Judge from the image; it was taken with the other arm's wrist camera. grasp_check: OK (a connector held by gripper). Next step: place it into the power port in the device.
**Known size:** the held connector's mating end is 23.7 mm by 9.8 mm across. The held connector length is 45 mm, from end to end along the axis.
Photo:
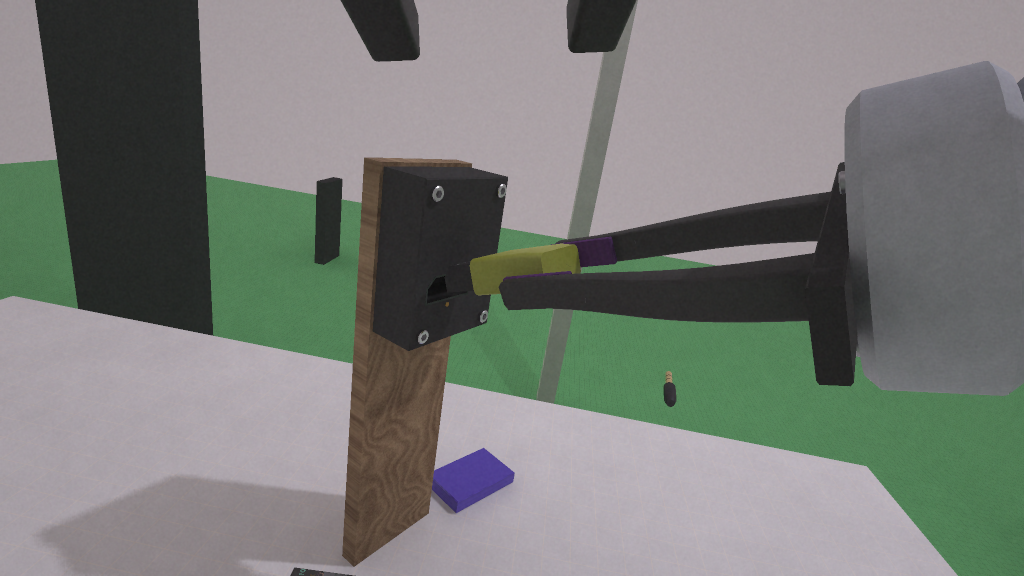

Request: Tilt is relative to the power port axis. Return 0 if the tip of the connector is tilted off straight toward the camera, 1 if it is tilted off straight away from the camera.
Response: 1
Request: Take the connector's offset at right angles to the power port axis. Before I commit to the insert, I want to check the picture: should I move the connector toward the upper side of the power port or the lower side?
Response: Move it toward the lower side in the picture.
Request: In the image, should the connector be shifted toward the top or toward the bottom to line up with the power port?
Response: Toward the bottom
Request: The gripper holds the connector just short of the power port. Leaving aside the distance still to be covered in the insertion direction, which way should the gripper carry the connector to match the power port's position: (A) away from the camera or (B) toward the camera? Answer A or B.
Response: A
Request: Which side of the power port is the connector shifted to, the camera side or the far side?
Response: The camera side, 3.5 mm.
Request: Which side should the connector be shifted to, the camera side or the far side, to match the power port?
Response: The far side, 3.5 mm.
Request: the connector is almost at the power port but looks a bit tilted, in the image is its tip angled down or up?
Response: its tip is angled down.
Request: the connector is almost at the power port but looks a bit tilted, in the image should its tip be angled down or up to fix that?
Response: its tip should be angled up.
